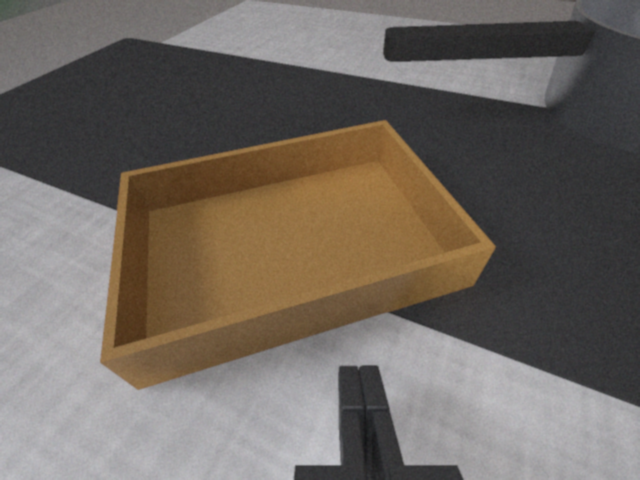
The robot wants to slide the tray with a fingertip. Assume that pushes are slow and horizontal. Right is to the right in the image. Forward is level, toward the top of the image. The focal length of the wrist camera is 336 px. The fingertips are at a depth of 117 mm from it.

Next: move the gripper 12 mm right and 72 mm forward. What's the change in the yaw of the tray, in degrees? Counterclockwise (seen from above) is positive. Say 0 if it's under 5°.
24

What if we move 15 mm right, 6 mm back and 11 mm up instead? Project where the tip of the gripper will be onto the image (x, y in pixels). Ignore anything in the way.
[410, 407]

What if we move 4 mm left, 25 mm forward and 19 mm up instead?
[345, 309]

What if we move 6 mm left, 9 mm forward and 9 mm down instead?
[338, 380]
